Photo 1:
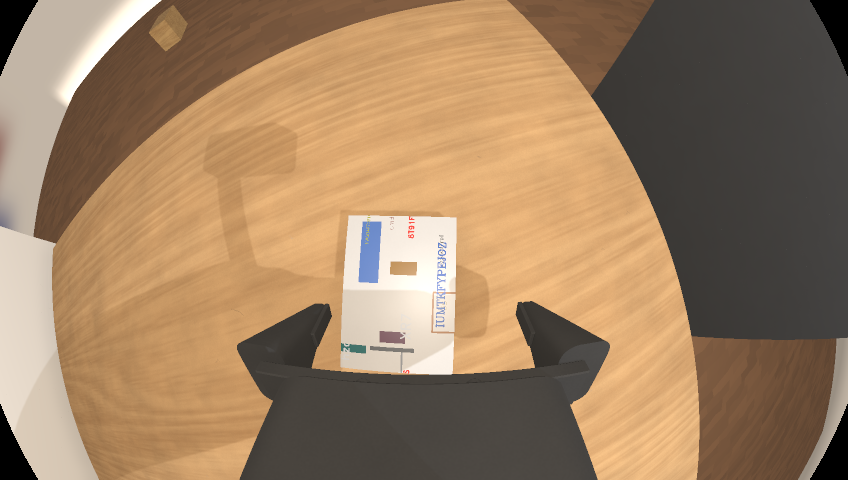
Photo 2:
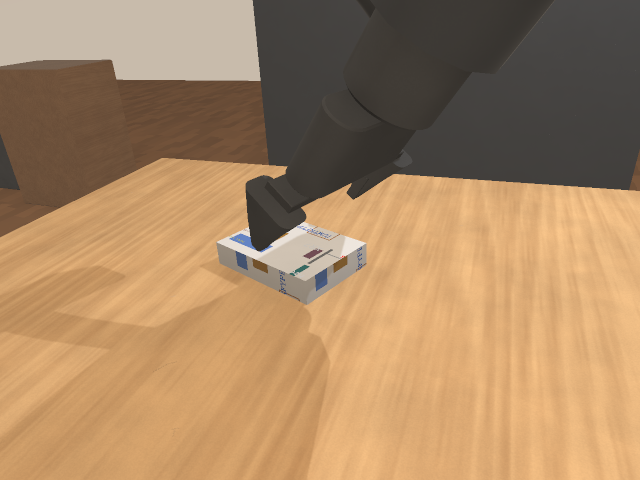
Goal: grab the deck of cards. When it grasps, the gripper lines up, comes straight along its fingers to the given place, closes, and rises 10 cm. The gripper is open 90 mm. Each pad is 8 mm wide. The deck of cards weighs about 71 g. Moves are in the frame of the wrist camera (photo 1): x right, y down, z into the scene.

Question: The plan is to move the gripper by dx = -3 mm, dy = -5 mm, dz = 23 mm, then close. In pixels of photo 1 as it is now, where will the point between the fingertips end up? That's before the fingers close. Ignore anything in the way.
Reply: [417, 292]

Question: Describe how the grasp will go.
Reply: It's held firmly, and lifts cleanly.
